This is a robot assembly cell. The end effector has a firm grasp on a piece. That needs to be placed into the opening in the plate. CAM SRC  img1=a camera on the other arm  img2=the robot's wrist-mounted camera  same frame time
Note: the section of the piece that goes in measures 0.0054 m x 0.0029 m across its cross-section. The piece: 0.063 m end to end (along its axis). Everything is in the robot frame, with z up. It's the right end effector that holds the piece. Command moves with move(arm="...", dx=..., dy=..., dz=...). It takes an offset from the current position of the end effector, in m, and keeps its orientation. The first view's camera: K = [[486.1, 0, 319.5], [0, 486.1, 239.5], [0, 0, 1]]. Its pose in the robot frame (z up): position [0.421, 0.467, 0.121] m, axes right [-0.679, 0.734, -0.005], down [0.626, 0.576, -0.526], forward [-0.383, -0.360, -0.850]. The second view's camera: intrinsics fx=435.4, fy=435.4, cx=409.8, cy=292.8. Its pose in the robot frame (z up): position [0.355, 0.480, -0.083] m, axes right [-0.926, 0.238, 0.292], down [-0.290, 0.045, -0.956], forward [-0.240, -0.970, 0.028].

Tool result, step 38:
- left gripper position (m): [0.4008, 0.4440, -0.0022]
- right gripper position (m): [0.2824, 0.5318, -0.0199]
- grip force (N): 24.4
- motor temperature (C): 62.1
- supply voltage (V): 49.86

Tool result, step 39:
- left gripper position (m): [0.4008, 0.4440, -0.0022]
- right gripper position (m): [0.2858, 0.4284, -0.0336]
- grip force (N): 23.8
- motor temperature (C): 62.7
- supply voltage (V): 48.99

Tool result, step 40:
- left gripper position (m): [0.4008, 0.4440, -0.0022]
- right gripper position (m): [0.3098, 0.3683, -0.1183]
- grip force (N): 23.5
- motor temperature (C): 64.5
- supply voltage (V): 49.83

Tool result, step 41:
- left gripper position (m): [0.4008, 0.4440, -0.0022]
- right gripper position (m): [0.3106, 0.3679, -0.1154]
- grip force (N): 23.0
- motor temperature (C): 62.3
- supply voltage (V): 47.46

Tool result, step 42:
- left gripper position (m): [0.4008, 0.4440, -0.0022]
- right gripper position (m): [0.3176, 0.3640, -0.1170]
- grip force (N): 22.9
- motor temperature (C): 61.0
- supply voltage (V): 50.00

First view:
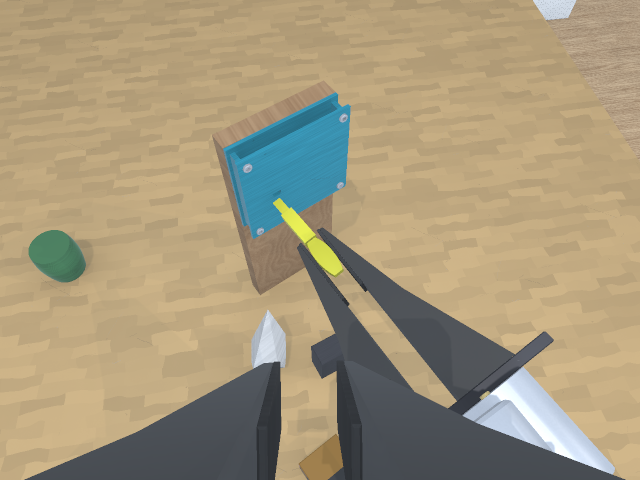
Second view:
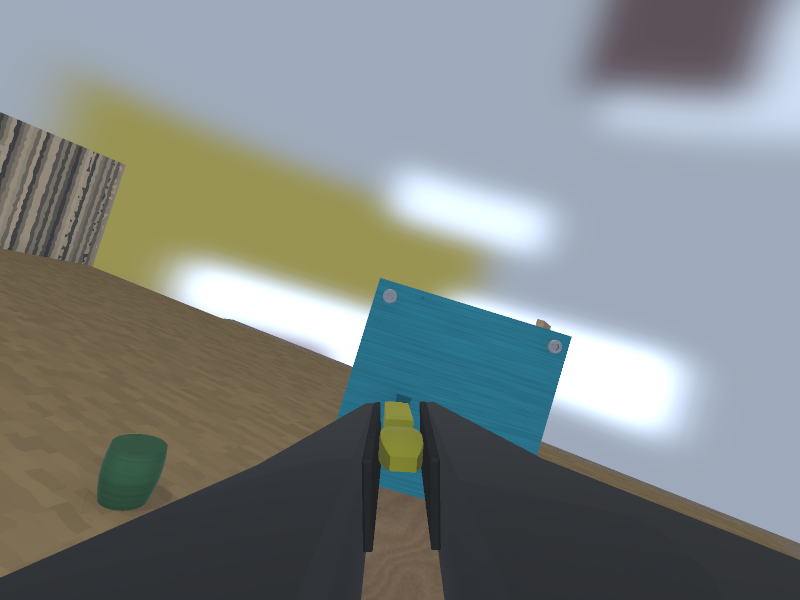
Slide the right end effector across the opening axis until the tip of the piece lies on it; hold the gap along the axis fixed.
move(arm="right", dx=-0.0027, dy=0.0006, dz=0.0020)
